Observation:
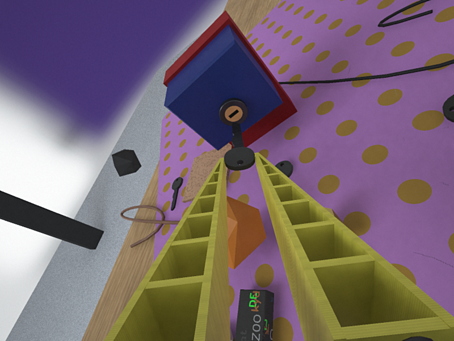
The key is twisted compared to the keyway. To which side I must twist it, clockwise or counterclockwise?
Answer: Counterclockwise
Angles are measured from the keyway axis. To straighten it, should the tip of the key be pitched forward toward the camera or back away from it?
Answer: The tip should be pitched forward toward the camera.
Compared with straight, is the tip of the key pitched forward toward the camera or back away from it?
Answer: The tip is pitched back away from the camera.
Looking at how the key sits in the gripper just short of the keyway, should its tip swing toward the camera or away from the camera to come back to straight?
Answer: Its tip should swing 3° toward the camera.
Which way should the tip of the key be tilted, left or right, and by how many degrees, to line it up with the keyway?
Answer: Left, 2 degrees
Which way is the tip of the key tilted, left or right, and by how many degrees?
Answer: Right, 2 degrees
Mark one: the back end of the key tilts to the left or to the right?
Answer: left
